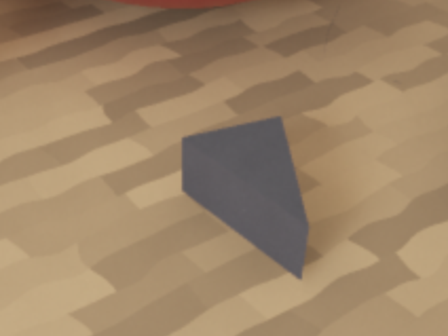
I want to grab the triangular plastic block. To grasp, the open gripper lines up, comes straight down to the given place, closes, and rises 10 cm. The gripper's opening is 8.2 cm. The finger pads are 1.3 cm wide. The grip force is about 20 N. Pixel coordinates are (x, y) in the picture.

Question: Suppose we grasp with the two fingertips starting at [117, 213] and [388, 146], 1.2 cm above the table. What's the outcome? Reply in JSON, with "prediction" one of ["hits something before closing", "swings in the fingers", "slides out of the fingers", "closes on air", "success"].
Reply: {"prediction": "success"}
